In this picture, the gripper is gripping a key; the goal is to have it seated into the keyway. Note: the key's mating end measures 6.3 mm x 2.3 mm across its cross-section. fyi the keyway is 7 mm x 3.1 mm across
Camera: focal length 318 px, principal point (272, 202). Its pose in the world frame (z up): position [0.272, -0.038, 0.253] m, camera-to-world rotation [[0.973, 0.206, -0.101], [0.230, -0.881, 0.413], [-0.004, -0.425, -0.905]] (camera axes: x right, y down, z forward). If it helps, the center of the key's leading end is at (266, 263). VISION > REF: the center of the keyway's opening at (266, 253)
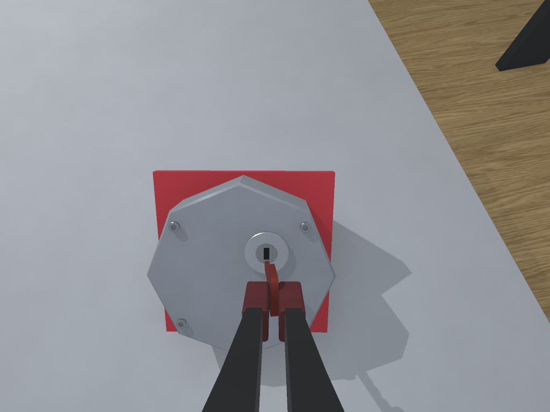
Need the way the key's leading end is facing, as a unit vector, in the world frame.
[-0.25, 0.58, -0.78]
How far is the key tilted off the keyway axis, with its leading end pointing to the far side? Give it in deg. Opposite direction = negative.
1
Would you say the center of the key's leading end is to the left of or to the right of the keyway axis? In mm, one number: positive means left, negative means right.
-0.3
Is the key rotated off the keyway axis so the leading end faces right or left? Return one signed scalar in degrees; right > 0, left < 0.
-7
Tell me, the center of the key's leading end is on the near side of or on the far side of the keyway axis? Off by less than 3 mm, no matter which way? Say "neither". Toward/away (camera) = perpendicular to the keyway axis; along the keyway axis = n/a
Far side
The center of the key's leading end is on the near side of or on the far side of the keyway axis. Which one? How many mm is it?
Far side, 4.0 mm
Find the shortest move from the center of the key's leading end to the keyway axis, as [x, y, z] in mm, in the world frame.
[-0.8, 3.0, 2.5]
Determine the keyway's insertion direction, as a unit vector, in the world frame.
[-0.14, 0.61, -0.78]
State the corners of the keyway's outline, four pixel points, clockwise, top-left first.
(263, 247), (269, 247), (269, 259), (263, 259)
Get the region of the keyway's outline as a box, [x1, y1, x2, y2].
[263, 247, 269, 259]
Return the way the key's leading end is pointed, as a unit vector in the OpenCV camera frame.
[-0.11, -0.23, 0.97]
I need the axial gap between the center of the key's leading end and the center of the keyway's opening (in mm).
3.8 mm
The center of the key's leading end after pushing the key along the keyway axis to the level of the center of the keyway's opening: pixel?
(266, 260)
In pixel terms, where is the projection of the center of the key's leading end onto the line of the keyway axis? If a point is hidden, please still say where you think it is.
(266, 256)
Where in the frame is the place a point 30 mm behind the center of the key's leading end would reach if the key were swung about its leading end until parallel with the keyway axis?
(264, 291)
